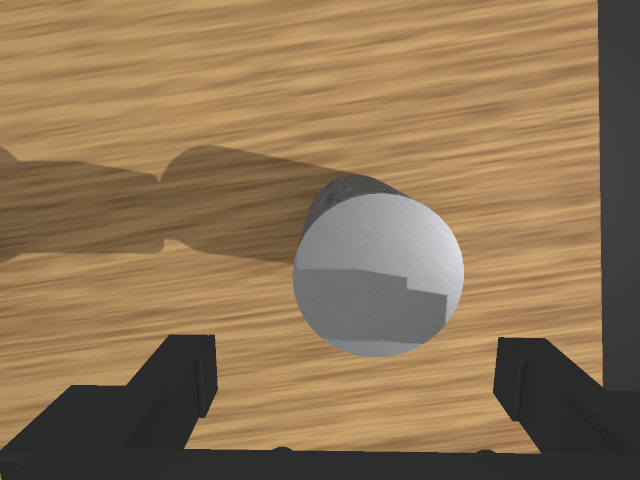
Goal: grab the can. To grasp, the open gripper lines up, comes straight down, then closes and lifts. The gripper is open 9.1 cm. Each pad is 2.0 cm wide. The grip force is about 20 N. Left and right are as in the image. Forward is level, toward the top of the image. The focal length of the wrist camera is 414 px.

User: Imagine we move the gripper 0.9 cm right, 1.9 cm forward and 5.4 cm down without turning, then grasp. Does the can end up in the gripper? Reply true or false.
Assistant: true

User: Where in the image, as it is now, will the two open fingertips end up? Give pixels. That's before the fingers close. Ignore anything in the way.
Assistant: [266, 263] and [471, 264]

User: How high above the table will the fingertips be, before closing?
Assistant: 9.7 cm

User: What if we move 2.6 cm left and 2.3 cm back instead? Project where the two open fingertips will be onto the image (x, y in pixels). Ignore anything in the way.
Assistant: [143, 423] and [410, 426]

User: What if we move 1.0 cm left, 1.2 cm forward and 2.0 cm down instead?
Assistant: [201, 306] and [448, 308]

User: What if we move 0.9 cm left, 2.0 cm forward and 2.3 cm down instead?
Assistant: [206, 281] and [451, 283]
